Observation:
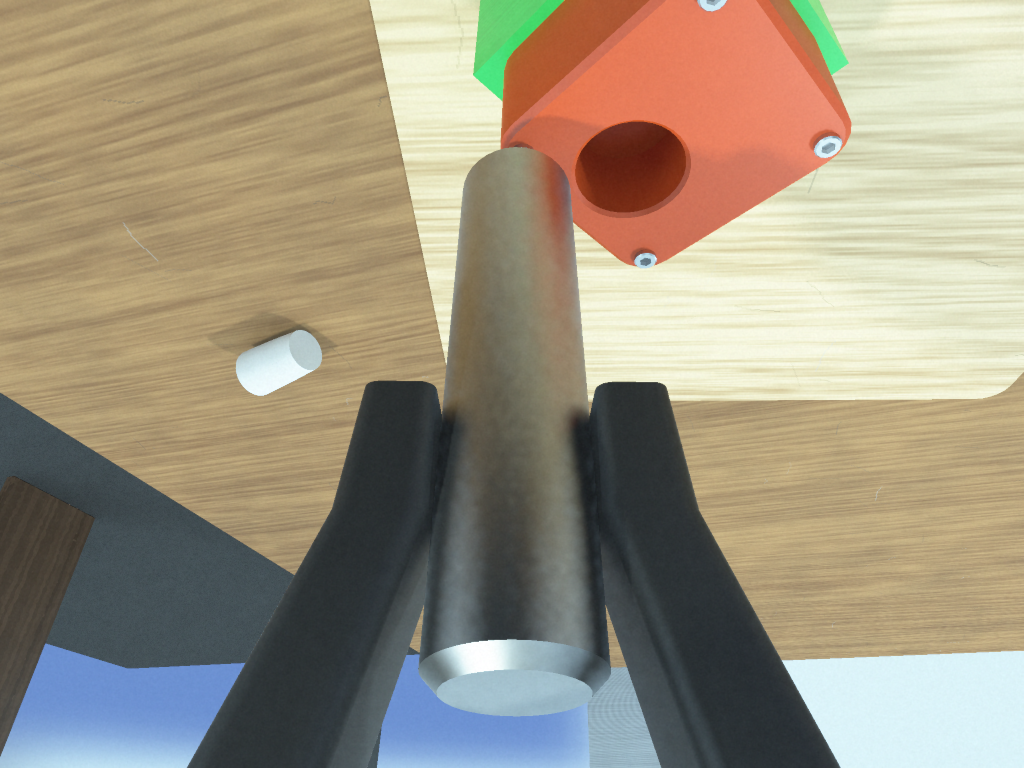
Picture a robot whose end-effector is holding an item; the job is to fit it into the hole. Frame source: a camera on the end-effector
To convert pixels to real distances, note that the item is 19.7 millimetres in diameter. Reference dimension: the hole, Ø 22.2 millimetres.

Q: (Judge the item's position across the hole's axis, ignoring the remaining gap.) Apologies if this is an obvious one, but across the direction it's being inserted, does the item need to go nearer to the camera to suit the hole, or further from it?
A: further

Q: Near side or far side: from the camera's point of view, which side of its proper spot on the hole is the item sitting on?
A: Near side

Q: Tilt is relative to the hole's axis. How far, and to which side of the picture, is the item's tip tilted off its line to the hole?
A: 2° to the left

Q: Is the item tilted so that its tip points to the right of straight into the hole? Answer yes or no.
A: no

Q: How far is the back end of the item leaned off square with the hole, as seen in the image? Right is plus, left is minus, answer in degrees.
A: 2°

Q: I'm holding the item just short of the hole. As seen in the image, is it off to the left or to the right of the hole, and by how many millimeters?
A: To the left, 21.8 mm

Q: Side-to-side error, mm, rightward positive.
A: -21.8 mm

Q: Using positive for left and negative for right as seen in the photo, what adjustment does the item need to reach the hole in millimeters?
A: -21.8 mm

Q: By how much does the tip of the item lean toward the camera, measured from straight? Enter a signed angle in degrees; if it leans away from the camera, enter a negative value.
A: -6°
